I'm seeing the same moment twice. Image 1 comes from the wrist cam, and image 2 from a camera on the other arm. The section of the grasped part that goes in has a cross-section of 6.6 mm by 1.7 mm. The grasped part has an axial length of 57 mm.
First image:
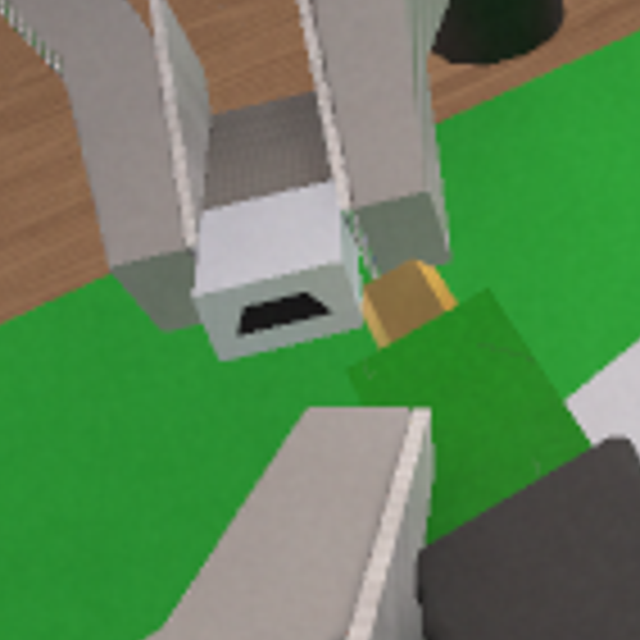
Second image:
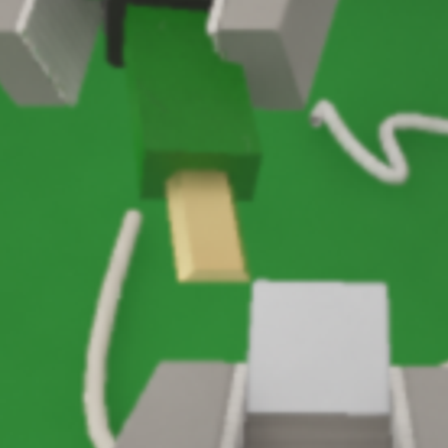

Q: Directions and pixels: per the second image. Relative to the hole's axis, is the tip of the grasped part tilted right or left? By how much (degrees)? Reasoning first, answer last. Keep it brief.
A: Tip at x=217, y=275
30 mm back along its center line: x=181, y=61
If it were straight, that would be at x=237, y=62
The difference has a component of 55.6 px left
At about 9.37 px/mm, that's 55.6 / 9.37 = 5.9 mm
Its rear end leans asin(5.9 / 30) = 11° that way, so its tip points right
Answer: right, 11°
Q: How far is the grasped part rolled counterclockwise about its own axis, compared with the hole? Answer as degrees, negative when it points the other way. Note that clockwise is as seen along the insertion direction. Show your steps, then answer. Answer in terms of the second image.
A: Across its tip, its midline runs from x=181, y=275 to x=252, y=275
Matched to the hole, that would run from x=181, y=279 to x=252, y=270
So it's rolled about 12° counterclockwise
Answer: 12
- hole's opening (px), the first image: x=280, y=312
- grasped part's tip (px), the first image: x=392, y=280
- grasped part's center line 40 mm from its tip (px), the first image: x=576, y=612
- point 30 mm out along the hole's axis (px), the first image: x=279, y=577
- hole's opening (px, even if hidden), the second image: x=319, y=305
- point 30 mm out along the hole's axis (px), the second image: x=323, y=88
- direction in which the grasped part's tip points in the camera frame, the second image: [0.21, 0.82, -0.54]
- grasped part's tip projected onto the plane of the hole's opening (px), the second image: x=215, y=291
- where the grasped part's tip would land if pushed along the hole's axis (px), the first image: x=391, y=267
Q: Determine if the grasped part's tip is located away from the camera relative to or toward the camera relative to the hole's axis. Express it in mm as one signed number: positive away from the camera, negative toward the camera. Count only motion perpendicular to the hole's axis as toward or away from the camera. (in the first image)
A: -3.8
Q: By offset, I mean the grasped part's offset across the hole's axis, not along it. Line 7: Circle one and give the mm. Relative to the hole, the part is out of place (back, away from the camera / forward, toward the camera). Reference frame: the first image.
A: Forward, toward the camera, 3.8 mm
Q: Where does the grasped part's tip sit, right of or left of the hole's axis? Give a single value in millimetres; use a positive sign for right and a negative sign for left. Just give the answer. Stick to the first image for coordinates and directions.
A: 8.7
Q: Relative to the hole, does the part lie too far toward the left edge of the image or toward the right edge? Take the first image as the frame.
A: It lies too far toward the right edge.
